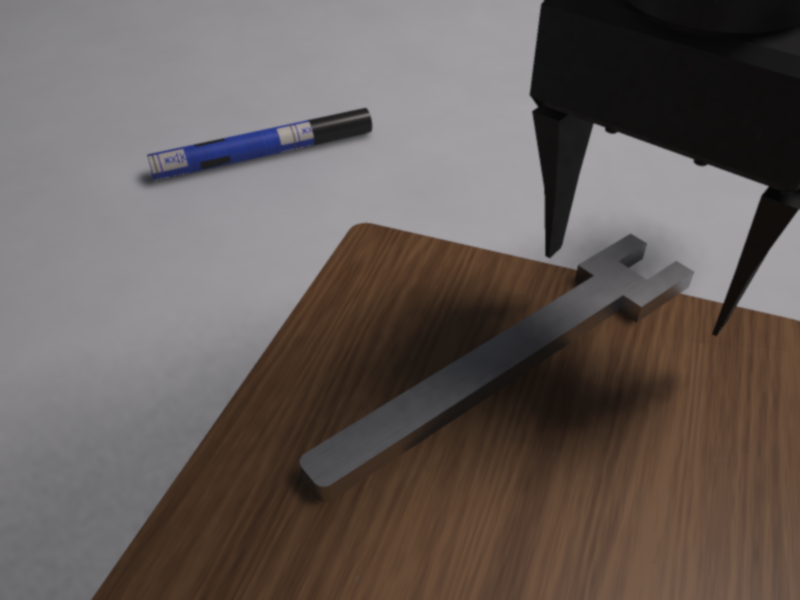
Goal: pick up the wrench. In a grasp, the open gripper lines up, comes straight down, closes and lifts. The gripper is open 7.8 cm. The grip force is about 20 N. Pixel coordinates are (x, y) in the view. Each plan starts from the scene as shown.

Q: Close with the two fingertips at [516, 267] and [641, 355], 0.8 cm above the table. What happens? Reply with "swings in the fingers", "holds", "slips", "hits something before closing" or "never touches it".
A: holds

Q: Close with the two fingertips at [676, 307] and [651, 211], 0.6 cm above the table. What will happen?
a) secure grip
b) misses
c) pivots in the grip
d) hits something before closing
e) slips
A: e

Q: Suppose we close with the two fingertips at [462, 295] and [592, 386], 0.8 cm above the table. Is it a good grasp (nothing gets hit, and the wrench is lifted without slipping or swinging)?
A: Yes

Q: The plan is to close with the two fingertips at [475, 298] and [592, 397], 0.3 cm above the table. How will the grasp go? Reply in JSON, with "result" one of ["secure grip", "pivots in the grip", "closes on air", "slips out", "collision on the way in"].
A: {"result": "secure grip"}

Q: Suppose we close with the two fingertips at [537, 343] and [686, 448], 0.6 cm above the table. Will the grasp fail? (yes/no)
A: yes

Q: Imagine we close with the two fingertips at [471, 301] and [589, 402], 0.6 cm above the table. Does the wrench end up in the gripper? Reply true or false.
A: true

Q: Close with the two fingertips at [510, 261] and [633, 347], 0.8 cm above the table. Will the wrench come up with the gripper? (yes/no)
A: yes

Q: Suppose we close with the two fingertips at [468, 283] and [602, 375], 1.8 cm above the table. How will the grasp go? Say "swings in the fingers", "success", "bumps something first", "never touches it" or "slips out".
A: never touches it

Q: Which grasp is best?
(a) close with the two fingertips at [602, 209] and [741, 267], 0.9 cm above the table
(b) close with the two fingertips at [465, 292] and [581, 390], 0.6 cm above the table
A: (b)
